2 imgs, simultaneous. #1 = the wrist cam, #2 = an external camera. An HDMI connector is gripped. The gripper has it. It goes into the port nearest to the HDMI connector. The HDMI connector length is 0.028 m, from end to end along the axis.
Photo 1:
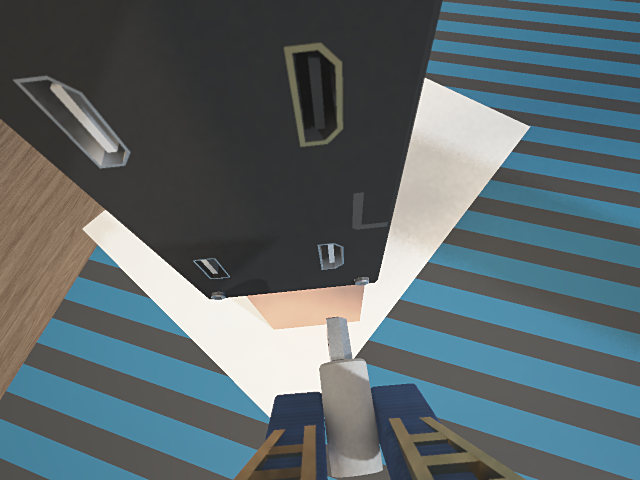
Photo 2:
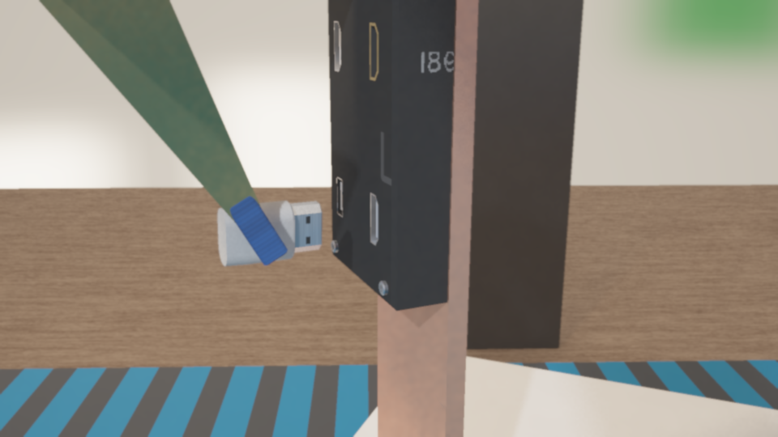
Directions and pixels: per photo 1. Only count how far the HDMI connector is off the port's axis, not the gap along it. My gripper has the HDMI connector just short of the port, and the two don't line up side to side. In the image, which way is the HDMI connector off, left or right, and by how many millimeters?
Left, 0.7 mm
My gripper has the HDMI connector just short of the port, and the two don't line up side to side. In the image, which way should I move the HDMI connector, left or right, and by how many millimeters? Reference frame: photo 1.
Right, 0.7 mm
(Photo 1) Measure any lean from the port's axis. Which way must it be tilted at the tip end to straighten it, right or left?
right
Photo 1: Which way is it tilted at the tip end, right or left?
left
